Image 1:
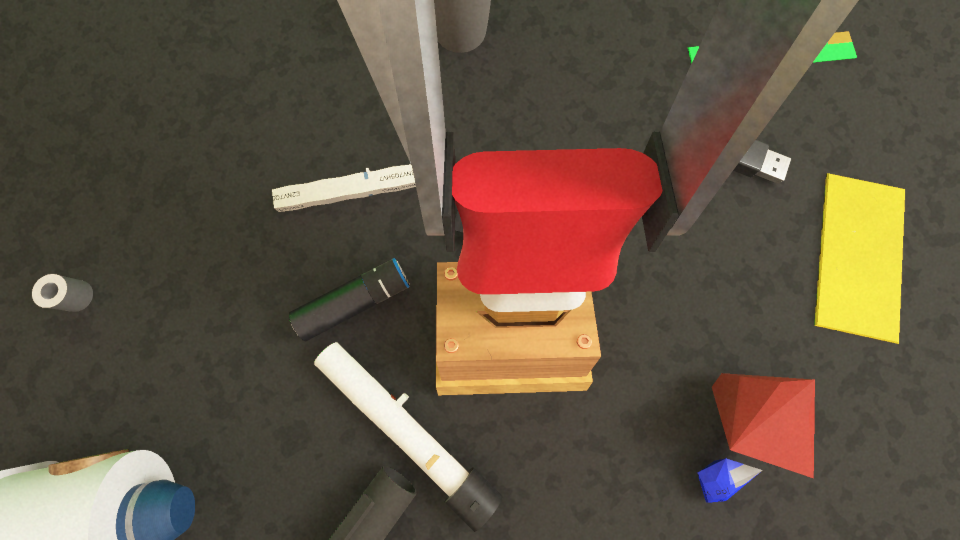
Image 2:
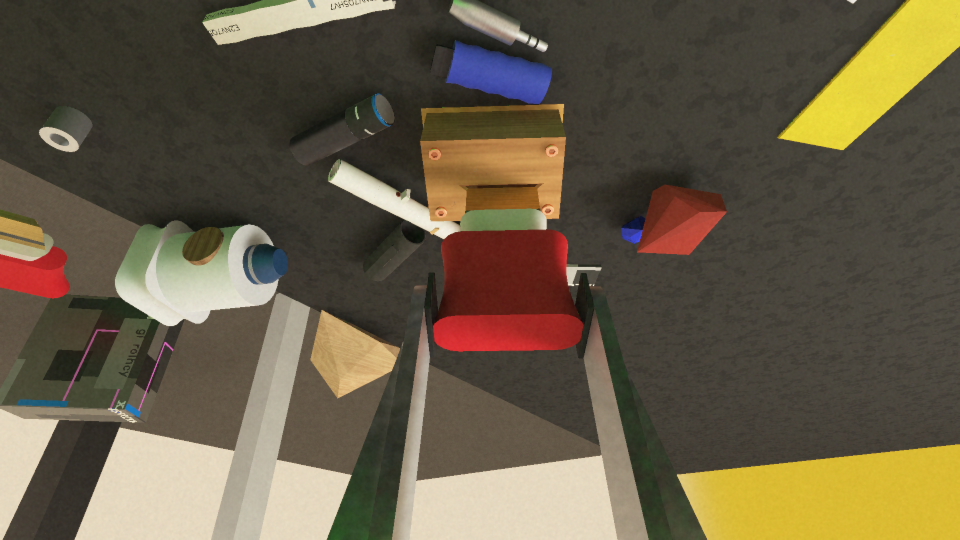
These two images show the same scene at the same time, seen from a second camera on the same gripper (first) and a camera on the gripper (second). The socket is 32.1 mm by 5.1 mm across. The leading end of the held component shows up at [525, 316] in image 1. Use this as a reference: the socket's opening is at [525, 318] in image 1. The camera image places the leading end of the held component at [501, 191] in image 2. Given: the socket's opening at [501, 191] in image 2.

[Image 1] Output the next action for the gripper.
It's lined up and straight, so push it straight in.
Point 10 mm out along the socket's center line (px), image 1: [527, 307]
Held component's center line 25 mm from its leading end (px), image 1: [532, 287]
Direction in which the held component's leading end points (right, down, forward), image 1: [0.00, 0.46, 0.89]
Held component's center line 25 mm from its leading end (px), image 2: [503, 225]
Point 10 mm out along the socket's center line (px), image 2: [501, 203]
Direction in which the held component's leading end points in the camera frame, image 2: [0.01, -0.66, 0.75]
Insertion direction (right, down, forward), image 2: [0.01, -0.66, 0.75]
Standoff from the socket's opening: 1 mm
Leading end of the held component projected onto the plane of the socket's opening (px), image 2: [501, 190]
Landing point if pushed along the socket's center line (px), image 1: [525, 317]
